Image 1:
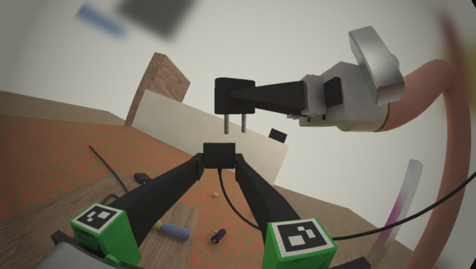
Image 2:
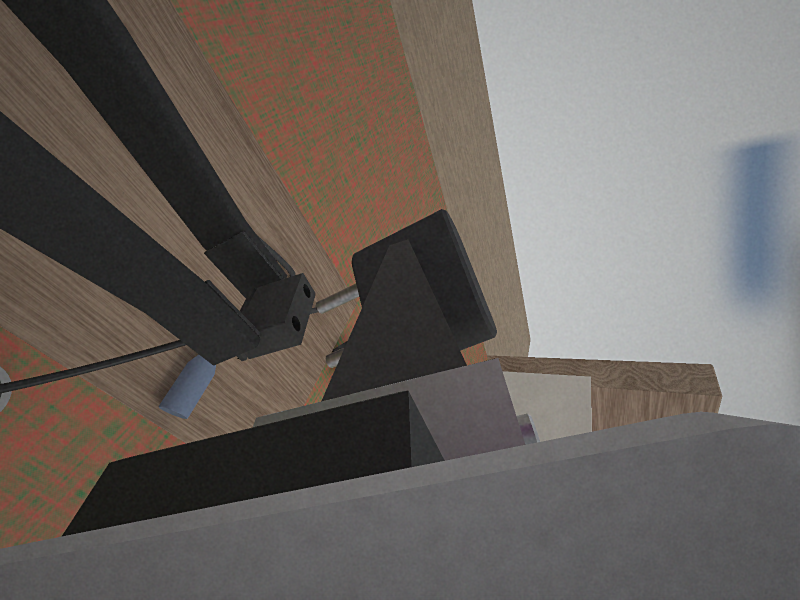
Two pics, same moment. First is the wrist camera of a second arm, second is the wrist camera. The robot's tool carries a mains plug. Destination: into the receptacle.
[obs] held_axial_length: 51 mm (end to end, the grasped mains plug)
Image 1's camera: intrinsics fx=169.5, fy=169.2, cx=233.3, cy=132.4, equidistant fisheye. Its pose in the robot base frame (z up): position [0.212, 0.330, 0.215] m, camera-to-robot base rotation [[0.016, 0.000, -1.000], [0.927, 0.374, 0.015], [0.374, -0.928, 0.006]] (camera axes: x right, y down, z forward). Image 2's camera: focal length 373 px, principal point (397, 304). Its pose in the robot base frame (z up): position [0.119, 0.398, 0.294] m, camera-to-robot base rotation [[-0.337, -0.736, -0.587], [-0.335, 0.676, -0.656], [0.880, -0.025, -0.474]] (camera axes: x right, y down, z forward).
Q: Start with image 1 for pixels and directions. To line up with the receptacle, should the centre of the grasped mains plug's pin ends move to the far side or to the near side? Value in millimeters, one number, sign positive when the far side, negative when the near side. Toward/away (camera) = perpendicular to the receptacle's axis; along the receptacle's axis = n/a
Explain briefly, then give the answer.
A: Image 1: leading end at (235, 133), receptacle at (219, 142)
Image 2: leading end at (323, 334), receptacle at (301, 306)
Let g be the gap along the axis, d the offset away from image 1's camera, and s the offset to the right in image 1
s ≈ 14.9 mm
In image 1 it looks 9.3 mm out along the axis: 1.0 g + 0.06 d = 9.3
In image 2 it looks 10.6 mm across the axis (down is positive): 0.83 d + 0.56 s = 10.6
Solving: g = 9.1 mm, d = 2.7 mm
Answer: -2.7
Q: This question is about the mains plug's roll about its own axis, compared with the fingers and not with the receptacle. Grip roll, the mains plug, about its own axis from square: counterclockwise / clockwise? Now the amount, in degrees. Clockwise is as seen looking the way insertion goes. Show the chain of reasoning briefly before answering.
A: Across its leading end, its midline runs from (224, 134) to (245, 132)
Square in the fingers, that would run from (223, 133) to (247, 133)
So it's rolled about 31° counterclockwise
Answer: counterclockwise, 31°
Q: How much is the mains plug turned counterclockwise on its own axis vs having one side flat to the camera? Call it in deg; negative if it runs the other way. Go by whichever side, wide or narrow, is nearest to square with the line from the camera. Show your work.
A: Across its leading end, its midline runs from (224, 134) to (245, 132)
Square to the camera, that would run from (223, 133) to (247, 133)
So it's rolled about 31° counterclockwise
Answer: 31
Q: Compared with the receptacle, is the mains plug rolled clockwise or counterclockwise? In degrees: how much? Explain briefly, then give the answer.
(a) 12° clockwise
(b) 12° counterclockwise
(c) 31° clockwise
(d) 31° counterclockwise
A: Across its leading end, its midline runs from (224, 134) to (245, 132)
Matched to the receptacle, that would run from (223, 133) to (247, 133)
So it's rolled about 31° counterclockwise
Answer: d
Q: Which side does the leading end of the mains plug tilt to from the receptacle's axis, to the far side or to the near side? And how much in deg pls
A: far side, 9°
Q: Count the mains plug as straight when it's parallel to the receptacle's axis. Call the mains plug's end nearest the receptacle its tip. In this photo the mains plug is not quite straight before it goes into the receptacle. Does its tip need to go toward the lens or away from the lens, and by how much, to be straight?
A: Toward the lens, 9°
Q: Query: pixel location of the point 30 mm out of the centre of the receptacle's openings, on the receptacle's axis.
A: (219, 111)
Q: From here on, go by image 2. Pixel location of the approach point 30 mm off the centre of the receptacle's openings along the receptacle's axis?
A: (381, 282)
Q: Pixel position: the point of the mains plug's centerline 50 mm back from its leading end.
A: (467, 270)
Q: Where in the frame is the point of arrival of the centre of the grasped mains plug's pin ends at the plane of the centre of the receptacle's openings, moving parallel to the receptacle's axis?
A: (298, 341)
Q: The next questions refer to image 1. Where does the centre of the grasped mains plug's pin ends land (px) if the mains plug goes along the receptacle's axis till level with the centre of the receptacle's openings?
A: (235, 142)
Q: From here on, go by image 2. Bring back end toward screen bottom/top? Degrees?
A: Toward screen bottom, 7°
